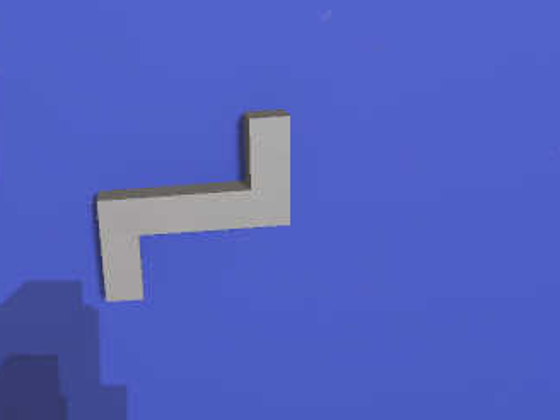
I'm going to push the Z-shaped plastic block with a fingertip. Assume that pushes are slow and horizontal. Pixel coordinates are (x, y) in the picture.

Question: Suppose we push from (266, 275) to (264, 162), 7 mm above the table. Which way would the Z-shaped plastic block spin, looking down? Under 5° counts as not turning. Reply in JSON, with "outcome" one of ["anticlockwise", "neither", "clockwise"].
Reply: {"outcome": "anticlockwise"}
